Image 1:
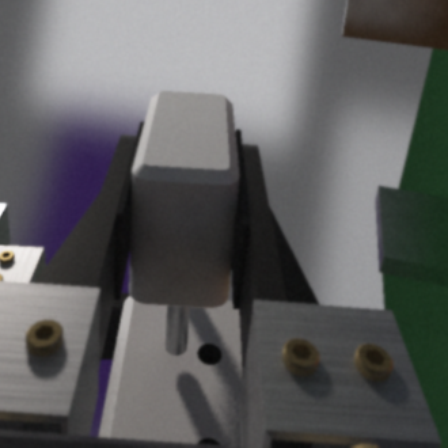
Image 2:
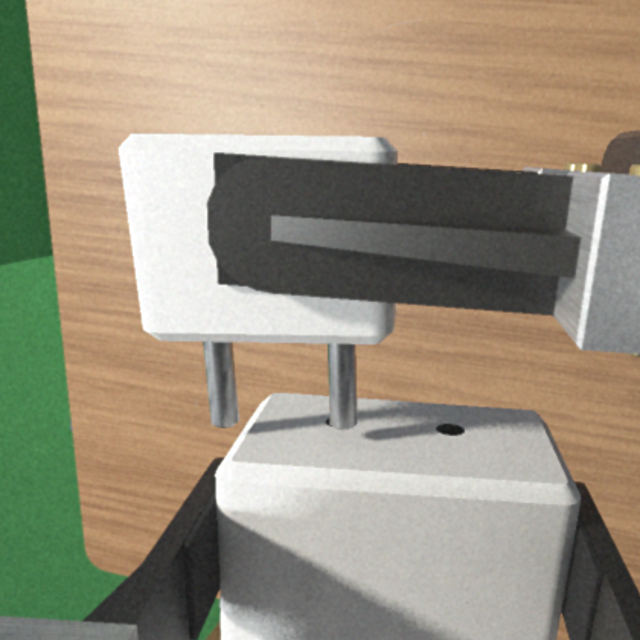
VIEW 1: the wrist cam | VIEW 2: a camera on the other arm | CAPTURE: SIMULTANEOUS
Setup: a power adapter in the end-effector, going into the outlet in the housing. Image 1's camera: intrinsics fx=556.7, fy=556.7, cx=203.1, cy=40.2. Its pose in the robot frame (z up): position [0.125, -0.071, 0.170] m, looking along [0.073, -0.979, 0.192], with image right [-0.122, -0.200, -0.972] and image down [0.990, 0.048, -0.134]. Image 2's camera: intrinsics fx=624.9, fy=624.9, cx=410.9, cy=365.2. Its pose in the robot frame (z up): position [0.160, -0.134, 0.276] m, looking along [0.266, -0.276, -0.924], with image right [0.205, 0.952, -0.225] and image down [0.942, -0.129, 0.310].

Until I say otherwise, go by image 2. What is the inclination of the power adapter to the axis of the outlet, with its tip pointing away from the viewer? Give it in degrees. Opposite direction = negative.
1

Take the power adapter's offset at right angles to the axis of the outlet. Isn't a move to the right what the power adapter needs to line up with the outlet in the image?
Yes

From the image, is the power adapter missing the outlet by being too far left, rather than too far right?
Yes

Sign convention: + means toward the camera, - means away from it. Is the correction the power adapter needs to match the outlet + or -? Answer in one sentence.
The correction is -.

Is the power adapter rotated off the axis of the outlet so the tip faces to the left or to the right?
right
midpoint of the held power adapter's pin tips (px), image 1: (178, 311)
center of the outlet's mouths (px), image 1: (209, 399)
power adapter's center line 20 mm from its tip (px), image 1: (183, 230)
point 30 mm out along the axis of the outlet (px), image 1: (224, 268)
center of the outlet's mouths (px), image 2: (395, 425)
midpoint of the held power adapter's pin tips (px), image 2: (284, 424)
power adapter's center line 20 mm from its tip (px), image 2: (277, 302)
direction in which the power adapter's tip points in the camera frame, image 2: [-0.01, 0.94, 0.33]
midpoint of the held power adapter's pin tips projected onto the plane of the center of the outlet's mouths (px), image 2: (284, 435)
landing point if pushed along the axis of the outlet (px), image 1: (178, 318)

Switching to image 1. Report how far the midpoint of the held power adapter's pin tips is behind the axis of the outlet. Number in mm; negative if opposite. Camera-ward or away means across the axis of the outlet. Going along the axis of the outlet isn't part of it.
17.3

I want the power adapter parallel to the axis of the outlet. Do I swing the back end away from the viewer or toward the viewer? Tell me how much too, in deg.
3 degrees toward

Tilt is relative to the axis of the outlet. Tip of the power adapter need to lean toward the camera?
No
